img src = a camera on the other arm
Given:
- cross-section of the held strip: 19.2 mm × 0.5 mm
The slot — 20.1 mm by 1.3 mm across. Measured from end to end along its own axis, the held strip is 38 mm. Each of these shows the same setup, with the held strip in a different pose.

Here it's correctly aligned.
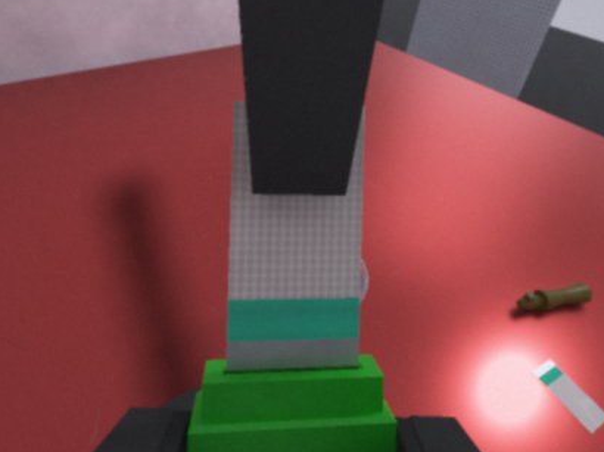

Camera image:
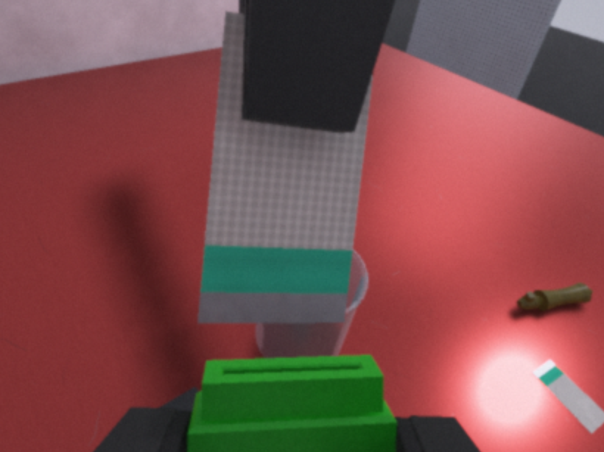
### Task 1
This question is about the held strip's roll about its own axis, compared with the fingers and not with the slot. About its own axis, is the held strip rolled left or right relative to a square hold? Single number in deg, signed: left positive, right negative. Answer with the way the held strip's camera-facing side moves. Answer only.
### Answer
0

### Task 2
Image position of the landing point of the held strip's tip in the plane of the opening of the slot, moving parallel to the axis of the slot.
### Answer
[271, 392]

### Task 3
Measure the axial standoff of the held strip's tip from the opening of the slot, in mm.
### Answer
9.2 mm
